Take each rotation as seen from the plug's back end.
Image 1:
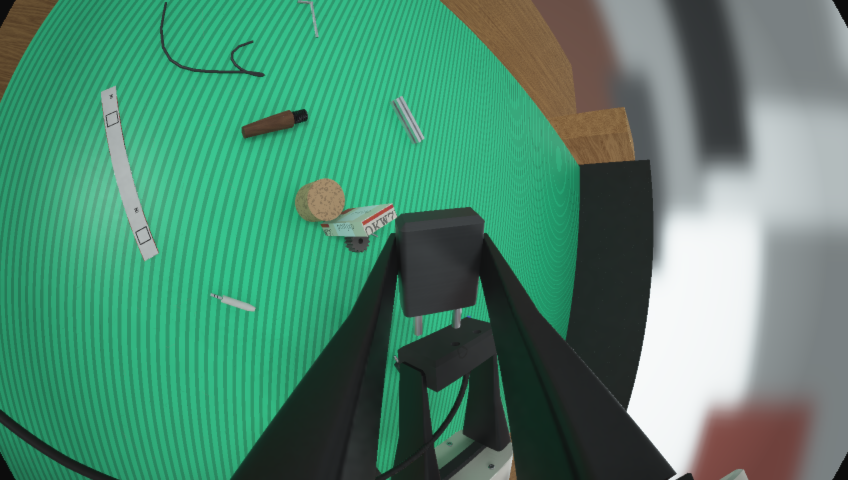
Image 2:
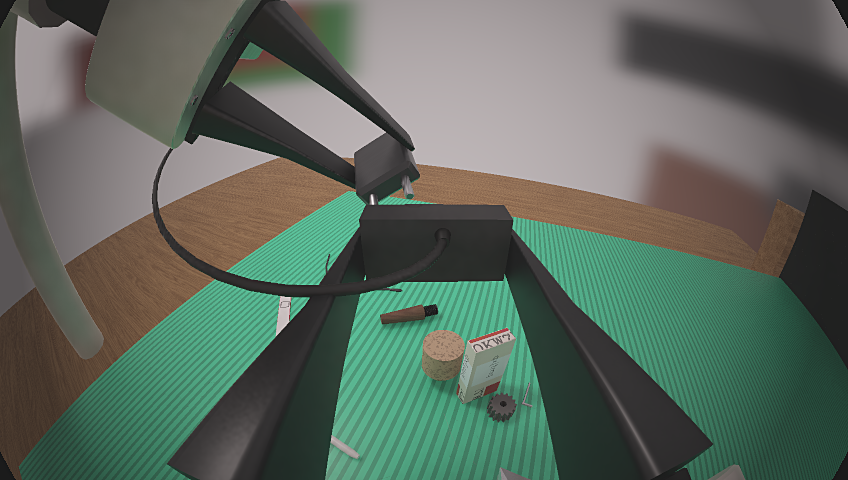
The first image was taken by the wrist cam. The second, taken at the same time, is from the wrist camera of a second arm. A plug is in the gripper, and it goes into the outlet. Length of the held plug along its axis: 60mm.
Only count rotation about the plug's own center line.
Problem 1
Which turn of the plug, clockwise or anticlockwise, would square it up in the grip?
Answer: clockwise
